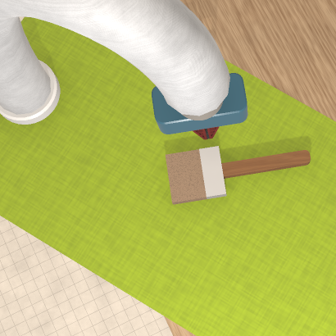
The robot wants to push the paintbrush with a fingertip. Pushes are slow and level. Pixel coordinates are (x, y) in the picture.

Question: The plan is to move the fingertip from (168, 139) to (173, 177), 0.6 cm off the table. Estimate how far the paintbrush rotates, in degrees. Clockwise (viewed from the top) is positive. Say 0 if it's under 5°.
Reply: -15
